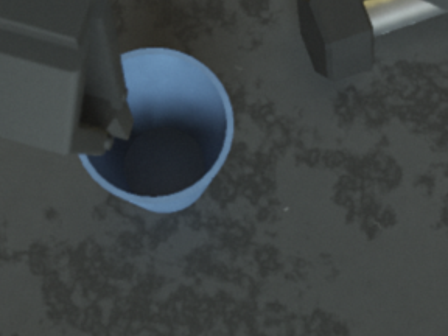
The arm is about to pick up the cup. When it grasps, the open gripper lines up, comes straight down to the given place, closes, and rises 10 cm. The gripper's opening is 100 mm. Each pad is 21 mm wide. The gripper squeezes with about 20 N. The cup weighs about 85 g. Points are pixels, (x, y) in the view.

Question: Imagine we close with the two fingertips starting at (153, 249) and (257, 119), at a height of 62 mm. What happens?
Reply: It slips out as the fingers close.
